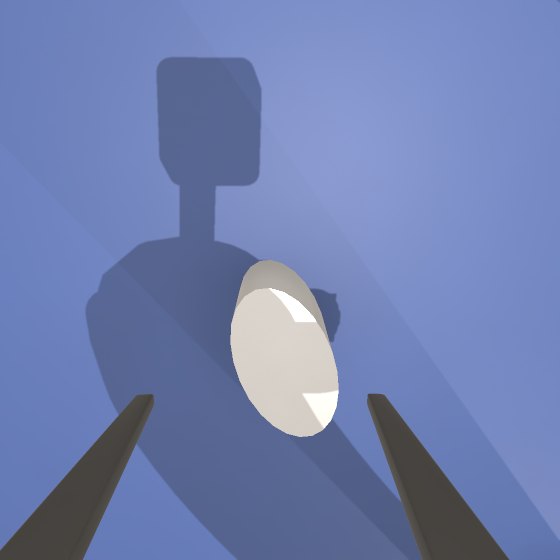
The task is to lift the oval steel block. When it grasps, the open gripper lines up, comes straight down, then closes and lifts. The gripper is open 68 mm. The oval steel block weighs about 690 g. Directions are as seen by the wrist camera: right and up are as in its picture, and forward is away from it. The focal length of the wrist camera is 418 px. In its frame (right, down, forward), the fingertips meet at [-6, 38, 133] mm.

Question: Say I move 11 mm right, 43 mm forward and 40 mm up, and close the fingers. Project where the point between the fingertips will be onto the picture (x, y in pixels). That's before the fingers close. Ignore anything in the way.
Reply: [290, 276]

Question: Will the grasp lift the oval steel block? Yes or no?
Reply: No

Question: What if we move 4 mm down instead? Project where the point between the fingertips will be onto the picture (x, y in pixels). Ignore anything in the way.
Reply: [260, 412]

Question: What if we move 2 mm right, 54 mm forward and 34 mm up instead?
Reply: [271, 289]

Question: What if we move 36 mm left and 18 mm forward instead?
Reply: [162, 385]
